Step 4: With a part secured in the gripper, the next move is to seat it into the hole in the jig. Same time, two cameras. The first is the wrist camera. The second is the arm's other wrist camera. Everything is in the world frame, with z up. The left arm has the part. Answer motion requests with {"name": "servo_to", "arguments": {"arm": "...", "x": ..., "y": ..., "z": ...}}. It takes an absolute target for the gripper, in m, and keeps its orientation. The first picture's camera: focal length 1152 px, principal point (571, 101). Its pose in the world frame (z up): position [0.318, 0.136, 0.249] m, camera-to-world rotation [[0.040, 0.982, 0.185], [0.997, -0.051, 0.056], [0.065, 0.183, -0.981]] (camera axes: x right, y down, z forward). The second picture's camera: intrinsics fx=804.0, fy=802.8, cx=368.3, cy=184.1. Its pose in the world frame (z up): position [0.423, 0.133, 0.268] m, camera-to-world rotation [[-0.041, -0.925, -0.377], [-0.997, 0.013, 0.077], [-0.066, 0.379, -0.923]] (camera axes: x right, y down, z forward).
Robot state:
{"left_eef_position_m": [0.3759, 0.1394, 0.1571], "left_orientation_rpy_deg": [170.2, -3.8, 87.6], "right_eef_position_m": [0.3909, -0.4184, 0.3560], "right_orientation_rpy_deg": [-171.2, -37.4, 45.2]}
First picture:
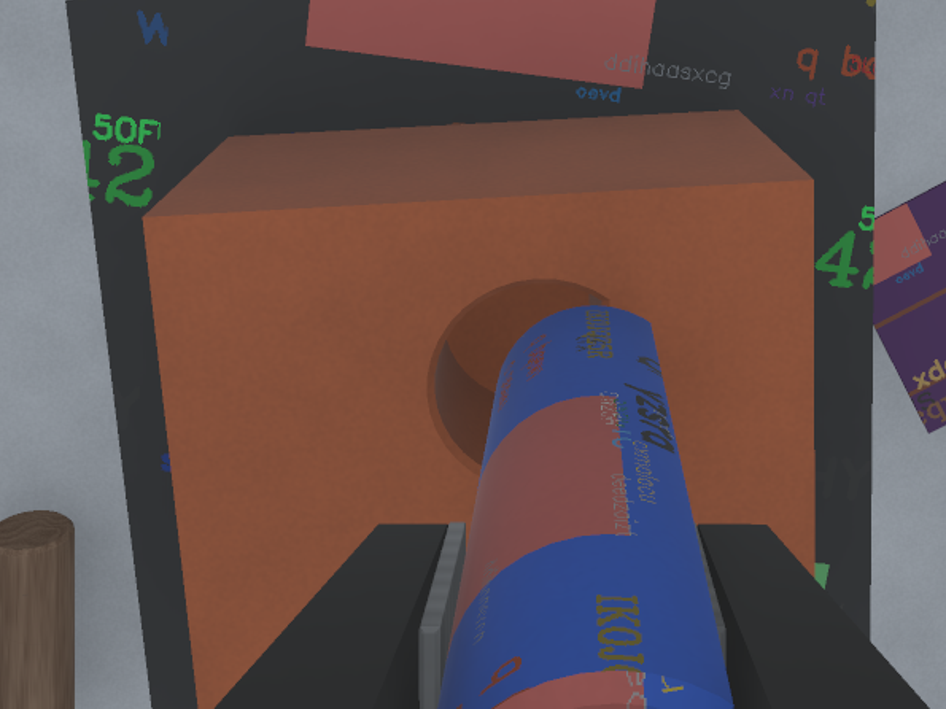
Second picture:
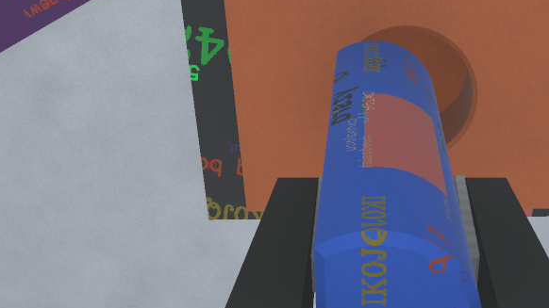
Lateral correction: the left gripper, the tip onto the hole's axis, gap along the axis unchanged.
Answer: {"name": "servo_to", "arguments": {"arm": "left", "x": 0.3753, "y": 0.1331, "z": 0.1571}}

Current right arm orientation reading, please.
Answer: [-171.2, -37.4, 45.2]

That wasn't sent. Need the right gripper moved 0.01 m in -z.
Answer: {"name": "servo_to", "arguments": {"arm": "right", "x": 0.3909, "y": -0.4184, "z": 0.3460}}
